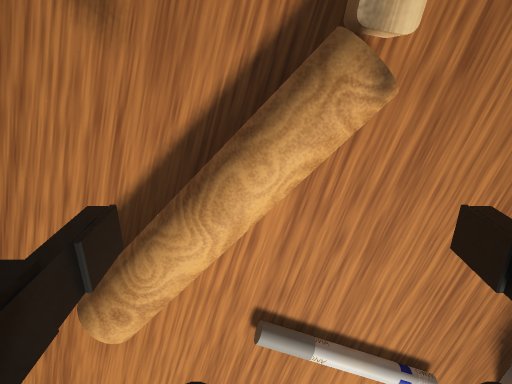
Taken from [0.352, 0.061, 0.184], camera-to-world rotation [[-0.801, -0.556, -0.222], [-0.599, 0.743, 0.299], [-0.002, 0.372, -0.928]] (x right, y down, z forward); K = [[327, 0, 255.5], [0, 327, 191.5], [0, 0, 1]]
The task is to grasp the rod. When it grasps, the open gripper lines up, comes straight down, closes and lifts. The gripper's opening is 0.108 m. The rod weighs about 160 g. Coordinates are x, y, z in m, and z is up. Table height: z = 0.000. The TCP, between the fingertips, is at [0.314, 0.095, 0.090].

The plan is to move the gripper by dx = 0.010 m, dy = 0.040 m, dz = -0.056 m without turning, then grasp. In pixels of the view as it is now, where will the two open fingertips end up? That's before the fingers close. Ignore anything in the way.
[109, 220] and [319, 220]

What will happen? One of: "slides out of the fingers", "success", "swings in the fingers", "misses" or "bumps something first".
slides out of the fingers

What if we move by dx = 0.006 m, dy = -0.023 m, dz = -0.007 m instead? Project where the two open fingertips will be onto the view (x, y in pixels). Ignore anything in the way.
[145, 155] and [485, 155]

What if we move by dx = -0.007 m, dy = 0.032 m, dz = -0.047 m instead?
[139, 234] and [358, 234]

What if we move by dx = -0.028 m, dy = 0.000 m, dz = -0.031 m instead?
[205, 227] and [457, 227]

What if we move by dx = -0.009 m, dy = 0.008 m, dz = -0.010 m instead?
[142, 240] and [437, 240]

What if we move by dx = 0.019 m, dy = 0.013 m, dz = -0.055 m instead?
[116, 171] and [341, 171]

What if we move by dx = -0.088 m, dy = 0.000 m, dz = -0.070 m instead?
[301, 250] and [487, 250]
